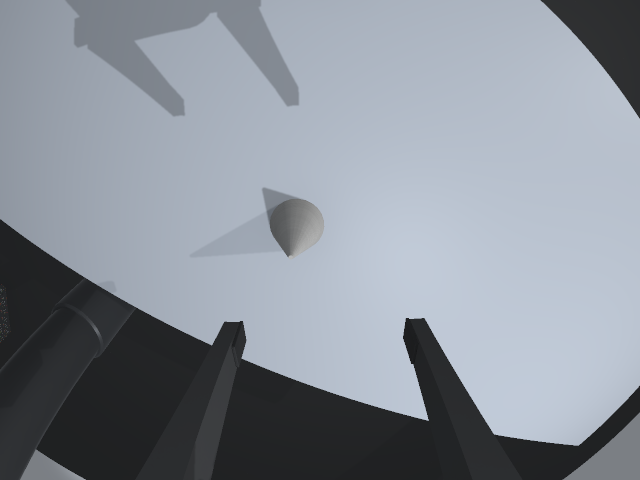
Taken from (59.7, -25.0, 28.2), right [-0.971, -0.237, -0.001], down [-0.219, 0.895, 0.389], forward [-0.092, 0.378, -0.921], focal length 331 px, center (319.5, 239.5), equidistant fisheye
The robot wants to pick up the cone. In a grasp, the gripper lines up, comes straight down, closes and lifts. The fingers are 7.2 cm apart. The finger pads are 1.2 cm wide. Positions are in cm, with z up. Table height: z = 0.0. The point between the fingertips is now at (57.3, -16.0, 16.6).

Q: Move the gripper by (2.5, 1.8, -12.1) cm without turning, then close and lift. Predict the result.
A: It's held firmly, and lifts cleanly.

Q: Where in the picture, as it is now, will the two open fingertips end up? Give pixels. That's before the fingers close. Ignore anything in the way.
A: (241, 245) and (332, 243)

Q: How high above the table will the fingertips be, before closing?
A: 4.5 cm

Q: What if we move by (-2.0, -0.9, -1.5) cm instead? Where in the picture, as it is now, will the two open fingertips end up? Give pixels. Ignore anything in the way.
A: (293, 306) and (439, 301)

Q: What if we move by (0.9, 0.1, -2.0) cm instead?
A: (235, 304) and (378, 302)

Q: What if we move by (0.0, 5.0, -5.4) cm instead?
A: (251, 335) and (359, 335)

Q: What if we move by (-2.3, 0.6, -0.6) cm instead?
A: (293, 343) and (439, 337)
